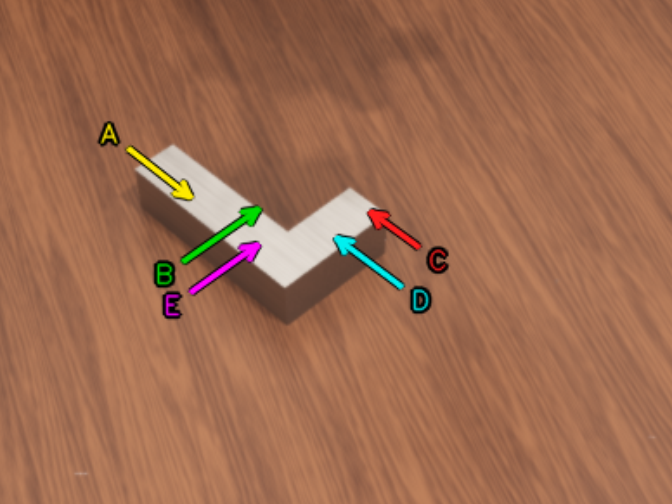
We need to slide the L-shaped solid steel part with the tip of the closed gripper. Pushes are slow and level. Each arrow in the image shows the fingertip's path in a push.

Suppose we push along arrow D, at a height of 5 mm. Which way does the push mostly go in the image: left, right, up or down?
left

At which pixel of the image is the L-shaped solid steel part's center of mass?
(258, 235)

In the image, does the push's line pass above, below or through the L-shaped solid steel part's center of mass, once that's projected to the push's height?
Above it

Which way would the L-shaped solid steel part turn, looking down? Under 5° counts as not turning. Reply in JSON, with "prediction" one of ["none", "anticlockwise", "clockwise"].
{"prediction": "anticlockwise"}
